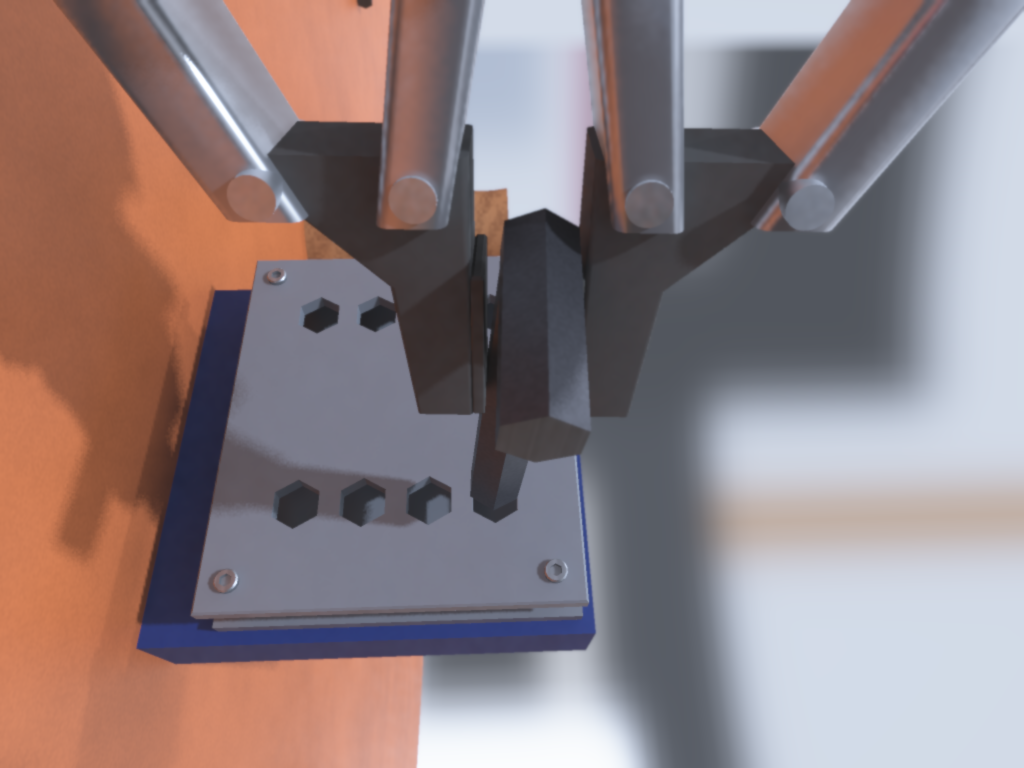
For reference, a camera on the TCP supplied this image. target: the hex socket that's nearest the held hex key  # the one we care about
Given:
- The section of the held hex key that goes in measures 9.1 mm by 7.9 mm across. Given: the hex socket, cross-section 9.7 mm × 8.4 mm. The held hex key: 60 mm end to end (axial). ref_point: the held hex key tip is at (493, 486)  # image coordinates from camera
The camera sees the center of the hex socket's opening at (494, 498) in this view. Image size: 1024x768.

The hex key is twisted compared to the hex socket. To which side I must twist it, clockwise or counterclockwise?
Counterclockwise
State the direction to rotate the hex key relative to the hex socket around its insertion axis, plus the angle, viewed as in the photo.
counterclockwise, 3°
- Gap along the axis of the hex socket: 0.0126 m
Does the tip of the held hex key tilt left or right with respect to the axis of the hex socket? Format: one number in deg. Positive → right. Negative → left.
-5
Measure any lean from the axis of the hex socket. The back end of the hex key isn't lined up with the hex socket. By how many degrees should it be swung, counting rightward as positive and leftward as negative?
-5°
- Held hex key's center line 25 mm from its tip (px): (508, 415)
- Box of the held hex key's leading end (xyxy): [473, 466, 513, 506]
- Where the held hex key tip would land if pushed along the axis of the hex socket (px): (494, 511)
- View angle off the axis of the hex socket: 21°
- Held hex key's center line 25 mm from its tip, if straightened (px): (491, 418)
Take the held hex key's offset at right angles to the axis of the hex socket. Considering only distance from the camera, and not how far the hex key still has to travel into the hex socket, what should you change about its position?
Move it farther from the camera
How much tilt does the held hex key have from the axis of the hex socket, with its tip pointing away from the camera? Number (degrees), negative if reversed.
-1
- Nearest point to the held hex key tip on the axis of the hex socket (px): (494, 471)
